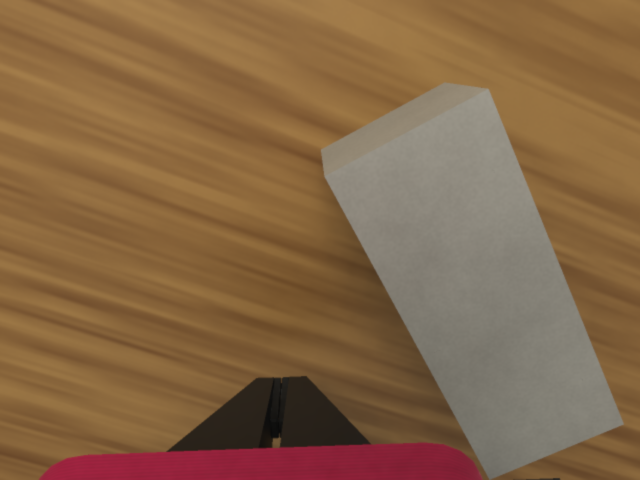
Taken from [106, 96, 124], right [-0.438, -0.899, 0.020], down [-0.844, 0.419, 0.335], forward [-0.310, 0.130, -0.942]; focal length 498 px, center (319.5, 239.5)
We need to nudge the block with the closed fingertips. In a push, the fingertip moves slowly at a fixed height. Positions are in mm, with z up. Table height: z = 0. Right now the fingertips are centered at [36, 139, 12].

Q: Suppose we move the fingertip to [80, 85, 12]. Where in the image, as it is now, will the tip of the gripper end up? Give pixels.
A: [404, 149]

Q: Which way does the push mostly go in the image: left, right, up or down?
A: up

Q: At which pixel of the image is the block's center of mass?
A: [467, 282]

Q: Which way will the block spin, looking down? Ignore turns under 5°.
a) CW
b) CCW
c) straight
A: a
